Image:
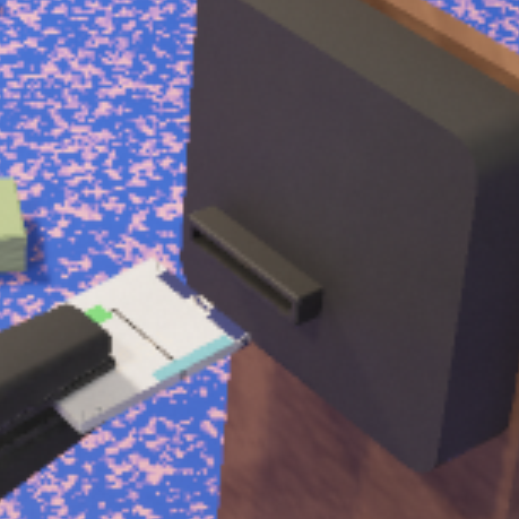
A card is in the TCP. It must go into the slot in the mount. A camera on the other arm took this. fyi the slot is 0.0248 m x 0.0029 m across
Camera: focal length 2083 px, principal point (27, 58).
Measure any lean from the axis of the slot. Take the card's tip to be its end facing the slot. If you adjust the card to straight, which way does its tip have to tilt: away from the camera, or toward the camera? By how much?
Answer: Away from the camera, 4 degrees

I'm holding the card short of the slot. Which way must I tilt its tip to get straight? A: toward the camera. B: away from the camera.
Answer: B

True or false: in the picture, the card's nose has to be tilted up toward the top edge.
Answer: False

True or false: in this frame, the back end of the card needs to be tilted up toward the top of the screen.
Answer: True

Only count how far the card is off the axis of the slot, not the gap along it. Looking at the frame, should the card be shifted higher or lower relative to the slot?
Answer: Higher

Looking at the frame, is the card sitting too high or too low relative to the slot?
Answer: Too low

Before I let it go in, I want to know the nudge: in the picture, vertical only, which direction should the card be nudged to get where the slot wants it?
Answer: Up
